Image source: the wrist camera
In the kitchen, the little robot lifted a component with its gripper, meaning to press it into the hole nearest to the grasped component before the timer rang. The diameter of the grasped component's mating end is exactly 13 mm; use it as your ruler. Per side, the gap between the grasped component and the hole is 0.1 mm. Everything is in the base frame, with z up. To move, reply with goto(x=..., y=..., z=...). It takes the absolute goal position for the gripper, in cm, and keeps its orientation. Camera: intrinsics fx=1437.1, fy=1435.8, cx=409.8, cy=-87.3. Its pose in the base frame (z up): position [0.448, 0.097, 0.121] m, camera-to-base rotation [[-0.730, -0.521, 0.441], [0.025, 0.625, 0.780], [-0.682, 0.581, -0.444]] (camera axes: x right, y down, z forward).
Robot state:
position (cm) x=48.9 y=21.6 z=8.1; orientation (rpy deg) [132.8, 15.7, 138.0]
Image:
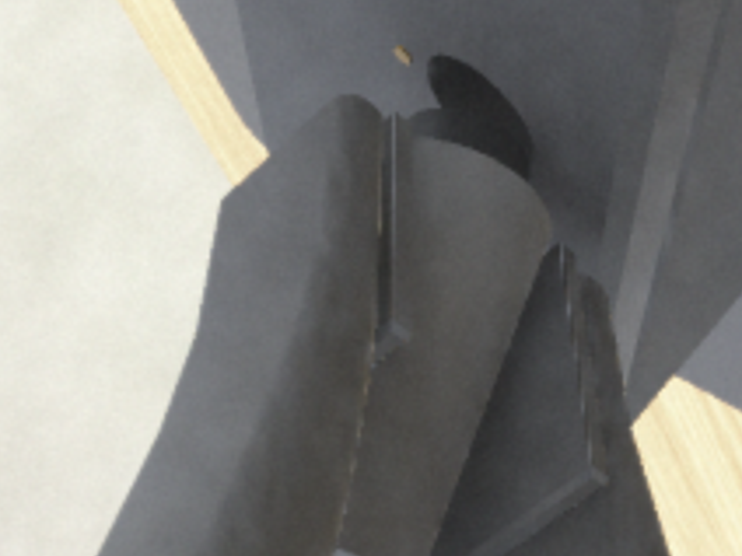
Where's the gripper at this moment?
x=48.9 y=21.6 z=8.1
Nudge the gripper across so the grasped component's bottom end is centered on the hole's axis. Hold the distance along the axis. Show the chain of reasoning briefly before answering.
Now at x=48.9 y=21.6 z=8.1
Move by x=0.1 y=-0.3 z=0.0
x: 48.9 + 0.1 = 49.0
y: 21.6 - 0.3 = 21.3
z: 8.1 + 0.0 = 8.1
So: goto(x=49.0, y=21.3, z=8.1)
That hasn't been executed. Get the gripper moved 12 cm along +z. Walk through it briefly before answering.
Now at x=48.9 y=21.6 z=8.1
Move by x=0.0 y=0.0 z=12.0
x: 48.9 + 0.0 = 48.9
y: 21.6 + 0.0 = 21.6
z: 8.1 + 12.0 = 20.1
So: goto(x=48.9, y=21.6, z=20.1)
